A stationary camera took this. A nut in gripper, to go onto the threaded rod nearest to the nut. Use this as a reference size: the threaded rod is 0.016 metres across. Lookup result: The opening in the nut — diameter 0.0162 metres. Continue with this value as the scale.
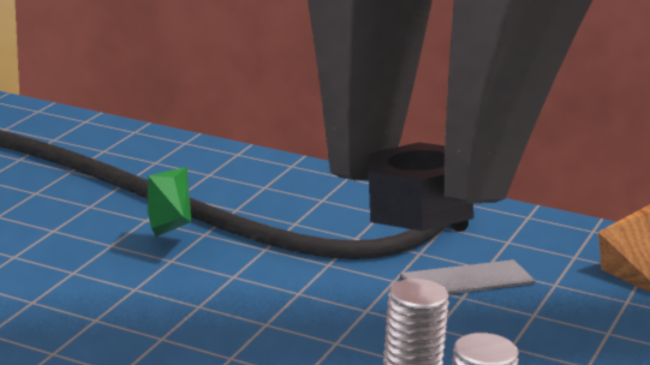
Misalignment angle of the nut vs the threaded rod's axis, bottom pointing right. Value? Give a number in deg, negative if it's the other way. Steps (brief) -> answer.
Bottom at (421, 210)
10 mm back along its center line: (420, 173)
If it were straight, that would be at (424, 174)
The difference has a component of 4.3 px left
At about 4.0 px/mm, that's 4.3 / 4.0 = 1.1 mm
Its top leans asin(1.1 / 10) = 6° that way, so its bottom points right
So: +6
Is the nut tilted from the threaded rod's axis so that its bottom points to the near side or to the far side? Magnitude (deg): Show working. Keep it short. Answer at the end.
If it were straight, the nut would be seen about 66° from end-on
It's seen about 69° from end-on
Its top leans 69 - 66 = 3° to the far side, so its bottom points to the near side
So: Near side, 3°
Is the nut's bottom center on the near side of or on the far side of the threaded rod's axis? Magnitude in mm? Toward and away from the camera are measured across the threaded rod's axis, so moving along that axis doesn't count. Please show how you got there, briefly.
Bottom at (421, 210), threaded rod at (419, 291)
Gap along the axis ≈ 23.0 mm
Pushed straight on, it lands at (414, 290)
Its miss has a component of 0.4 px to the far side
Scale that way ≈ 1.76 px/mm
Offset = 0.4 / 1.76 = 0.2 mm
So: Far side, 0.2 mm
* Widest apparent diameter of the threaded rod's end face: 56 px
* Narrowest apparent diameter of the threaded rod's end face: 25 px
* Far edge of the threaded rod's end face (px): (420, 278)
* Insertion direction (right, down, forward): [-0.02, 0.89, 0.45]
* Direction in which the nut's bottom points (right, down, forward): [0.08, 0.92, 0.38]
